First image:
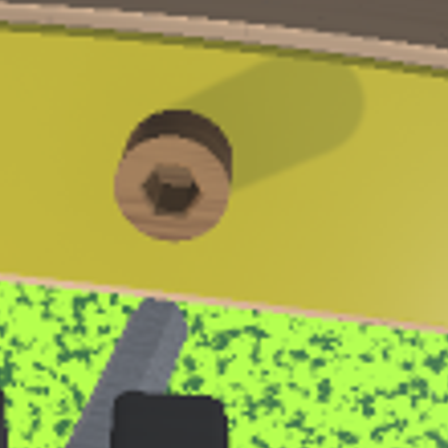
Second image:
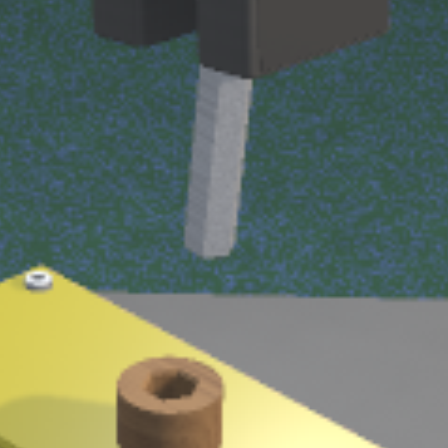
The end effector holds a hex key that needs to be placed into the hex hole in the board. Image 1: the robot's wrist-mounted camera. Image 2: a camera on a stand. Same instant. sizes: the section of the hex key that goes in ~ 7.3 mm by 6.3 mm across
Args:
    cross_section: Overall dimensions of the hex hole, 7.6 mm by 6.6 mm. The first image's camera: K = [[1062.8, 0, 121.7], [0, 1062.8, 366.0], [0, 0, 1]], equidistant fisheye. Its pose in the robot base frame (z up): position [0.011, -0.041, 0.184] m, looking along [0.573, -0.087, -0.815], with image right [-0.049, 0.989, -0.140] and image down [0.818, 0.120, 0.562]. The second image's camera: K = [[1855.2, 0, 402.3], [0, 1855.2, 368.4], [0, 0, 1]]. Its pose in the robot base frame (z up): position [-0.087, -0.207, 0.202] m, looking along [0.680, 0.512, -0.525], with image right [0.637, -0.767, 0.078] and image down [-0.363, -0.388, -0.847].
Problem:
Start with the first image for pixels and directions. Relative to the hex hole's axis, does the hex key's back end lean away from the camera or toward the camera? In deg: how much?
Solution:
Toward, 1°

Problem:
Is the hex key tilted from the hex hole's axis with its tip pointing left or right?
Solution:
Right

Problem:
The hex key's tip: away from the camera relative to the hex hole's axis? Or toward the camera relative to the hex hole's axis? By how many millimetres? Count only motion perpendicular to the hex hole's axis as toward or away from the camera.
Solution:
Away, 8 mm

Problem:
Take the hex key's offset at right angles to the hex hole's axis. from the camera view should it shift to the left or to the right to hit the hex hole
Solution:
to the left
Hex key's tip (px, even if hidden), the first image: (160, 321)
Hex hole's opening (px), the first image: (171, 190)
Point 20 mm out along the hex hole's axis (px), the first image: (153, 265)
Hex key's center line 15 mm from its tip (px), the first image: (128, 391)
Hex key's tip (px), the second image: (208, 246)
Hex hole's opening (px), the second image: (170, 384)
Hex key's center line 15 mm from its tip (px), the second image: (218, 153)
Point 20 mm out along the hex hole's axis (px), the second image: (172, 259)
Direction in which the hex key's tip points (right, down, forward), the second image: [-0.15, 0.79, 0.60]
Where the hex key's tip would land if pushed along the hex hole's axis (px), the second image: (205, 360)
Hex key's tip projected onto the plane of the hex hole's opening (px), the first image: (175, 246)

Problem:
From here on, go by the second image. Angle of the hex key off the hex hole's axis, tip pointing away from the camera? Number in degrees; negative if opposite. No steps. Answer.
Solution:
6

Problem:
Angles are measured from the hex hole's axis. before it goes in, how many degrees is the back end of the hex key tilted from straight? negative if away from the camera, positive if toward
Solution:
+6°

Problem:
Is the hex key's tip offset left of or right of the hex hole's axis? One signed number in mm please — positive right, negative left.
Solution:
5
